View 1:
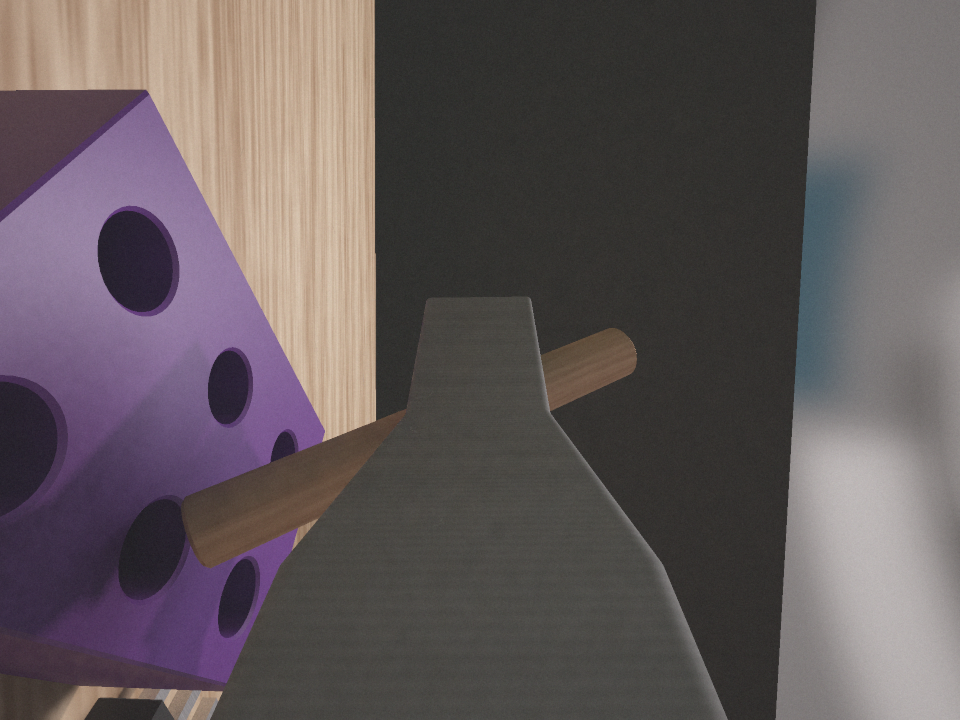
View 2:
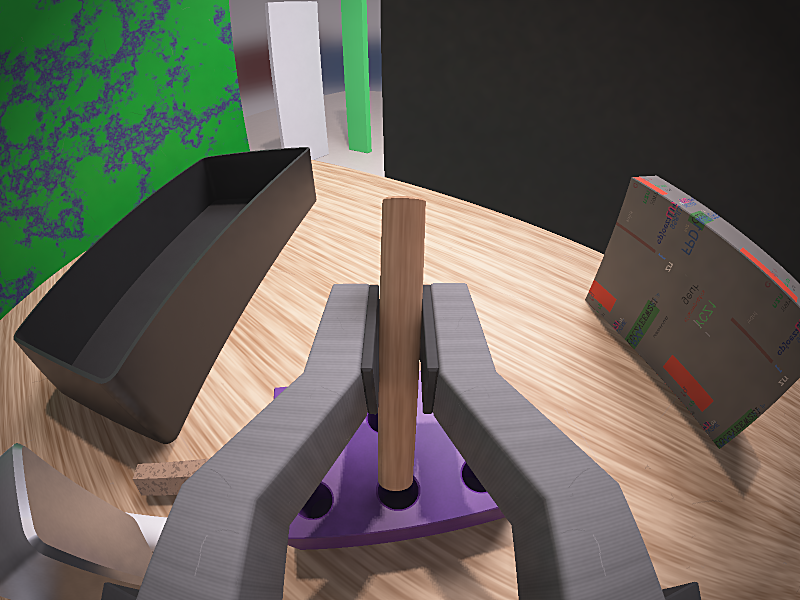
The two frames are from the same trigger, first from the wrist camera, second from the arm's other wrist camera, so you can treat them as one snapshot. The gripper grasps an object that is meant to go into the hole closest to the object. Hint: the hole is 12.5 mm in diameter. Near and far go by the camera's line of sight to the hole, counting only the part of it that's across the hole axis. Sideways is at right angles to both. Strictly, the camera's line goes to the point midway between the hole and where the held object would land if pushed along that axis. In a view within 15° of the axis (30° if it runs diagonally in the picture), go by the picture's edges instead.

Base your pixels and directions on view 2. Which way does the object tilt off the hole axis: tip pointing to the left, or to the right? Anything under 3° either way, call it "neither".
Left

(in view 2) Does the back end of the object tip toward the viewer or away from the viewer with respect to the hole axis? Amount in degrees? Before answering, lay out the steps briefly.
Tip at (395, 481)
50 mm back along its center line: (400, 317)
If it were straight, that would be at (390, 398)
The difference has a component of 104.5 px away from the viewer
At about 3.81 px/mm, that's 104.5 / 3.81 = 27.4 mm
Its back end leans asin(27.4 / 50) = 33° that way, so its tip points toward the viewer
Answer: 33° away

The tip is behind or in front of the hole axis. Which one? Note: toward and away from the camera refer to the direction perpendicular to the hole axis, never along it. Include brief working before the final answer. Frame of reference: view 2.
View 2: tip at (395, 481), hole at (398, 490)
View 1: tip at (194, 533), hole at (159, 547)
Let g be the gap along the axis, d the offset away from view 2's camera, and s the offset to the right in view 2
s ≈ -0.7 mm
In view 2 it looks 2.8 mm out along the axis: 0.25 g + 0.97 d + 0.01 s = 2.8
In view 1 it looks 3.6 mm out along the axis: 0.83 g + 0.22 d + 0.51 s = 3.6
Solving: g = 4.3 mm, d = 1.8 mm
Answer: Behind

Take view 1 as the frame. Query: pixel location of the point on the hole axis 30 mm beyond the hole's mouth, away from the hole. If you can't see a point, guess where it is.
(381, 554)

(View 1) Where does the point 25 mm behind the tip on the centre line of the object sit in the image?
(370, 458)

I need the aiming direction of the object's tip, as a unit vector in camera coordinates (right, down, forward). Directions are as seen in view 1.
[-0.85, 0.32, -0.41]

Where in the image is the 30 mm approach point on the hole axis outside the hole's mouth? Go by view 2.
(396, 457)

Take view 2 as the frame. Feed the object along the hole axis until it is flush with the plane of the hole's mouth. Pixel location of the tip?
(395, 484)

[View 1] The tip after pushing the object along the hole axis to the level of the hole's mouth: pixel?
(163, 532)
